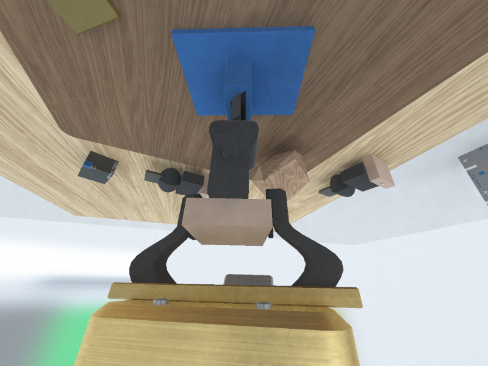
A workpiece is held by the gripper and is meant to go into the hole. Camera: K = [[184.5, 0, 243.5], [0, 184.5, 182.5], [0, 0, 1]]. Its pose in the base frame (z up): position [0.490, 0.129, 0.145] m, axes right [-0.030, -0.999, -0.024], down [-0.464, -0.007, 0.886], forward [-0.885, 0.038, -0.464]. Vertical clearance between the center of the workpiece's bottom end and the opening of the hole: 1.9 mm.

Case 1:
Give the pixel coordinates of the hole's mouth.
[239, 114]

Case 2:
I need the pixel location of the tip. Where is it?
[236, 109]

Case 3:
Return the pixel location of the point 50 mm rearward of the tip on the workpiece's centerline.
[233, 169]

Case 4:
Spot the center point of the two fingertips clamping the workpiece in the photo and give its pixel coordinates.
[232, 192]

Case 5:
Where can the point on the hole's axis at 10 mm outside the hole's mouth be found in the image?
[238, 124]

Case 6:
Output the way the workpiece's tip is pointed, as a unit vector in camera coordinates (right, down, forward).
[0.02, -0.87, 0.48]

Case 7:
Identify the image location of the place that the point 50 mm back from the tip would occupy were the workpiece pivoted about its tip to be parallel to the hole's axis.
[233, 170]

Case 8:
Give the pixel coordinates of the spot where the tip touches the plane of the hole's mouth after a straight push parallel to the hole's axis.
[237, 107]

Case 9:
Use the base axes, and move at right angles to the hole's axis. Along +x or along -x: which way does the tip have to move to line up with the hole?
-x

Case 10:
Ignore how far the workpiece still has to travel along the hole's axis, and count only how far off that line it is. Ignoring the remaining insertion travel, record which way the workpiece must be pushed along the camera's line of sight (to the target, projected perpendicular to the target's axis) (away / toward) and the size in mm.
Away, 6 mm

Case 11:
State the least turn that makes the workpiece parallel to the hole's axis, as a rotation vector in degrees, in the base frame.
[0, -1, 0]

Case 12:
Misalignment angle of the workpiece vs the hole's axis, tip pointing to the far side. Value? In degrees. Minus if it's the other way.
1

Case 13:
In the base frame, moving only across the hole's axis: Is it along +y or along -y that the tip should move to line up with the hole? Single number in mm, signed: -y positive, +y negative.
1
